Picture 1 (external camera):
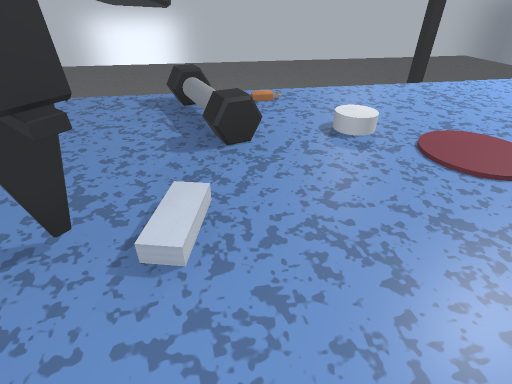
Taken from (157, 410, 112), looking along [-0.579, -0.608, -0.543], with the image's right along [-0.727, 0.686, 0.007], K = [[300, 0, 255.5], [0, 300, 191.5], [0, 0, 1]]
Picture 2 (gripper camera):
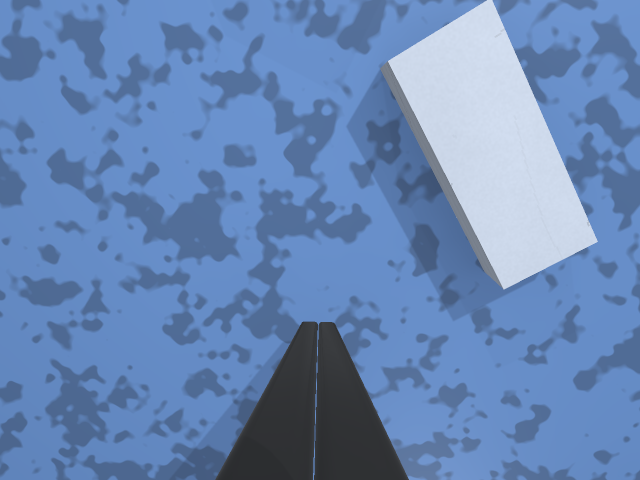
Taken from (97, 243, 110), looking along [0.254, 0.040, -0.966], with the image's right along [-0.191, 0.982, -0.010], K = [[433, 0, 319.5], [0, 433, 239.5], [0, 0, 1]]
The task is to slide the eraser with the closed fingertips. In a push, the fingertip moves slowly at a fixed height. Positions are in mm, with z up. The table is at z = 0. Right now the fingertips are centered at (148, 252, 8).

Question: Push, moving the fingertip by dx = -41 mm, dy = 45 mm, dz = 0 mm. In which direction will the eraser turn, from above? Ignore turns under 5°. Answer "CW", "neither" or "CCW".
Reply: CCW
